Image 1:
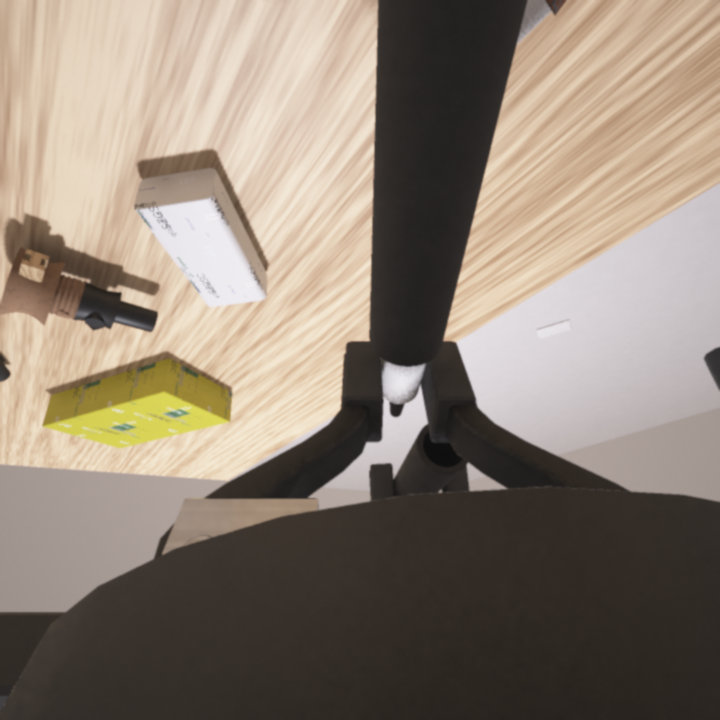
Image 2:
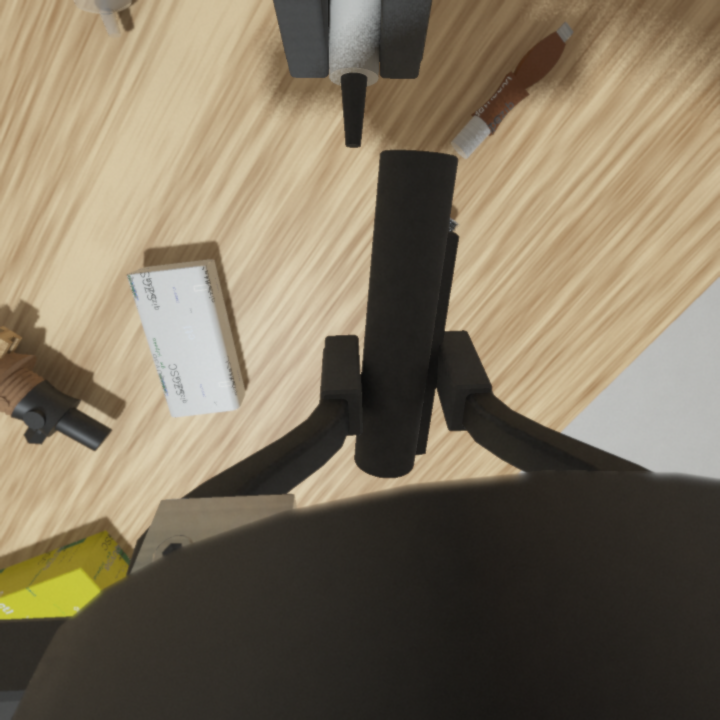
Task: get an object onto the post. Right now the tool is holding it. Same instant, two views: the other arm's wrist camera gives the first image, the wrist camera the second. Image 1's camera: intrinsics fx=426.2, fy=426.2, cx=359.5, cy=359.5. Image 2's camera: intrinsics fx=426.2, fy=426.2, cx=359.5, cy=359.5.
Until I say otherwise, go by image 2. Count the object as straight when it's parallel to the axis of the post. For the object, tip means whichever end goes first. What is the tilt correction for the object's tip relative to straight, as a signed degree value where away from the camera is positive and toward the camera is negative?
+8°
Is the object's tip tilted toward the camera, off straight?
Yes.
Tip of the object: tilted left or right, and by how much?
Right by 4°
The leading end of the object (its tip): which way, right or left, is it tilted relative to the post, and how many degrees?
Right, 4°
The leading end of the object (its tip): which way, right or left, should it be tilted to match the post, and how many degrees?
Left, 4°
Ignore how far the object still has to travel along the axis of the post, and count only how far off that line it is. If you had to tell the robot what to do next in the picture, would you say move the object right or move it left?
I'd say move it left.
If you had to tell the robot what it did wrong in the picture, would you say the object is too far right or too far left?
I'd say it's too far right.
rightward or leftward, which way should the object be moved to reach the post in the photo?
leftward
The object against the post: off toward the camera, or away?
toward the camera
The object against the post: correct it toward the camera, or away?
away
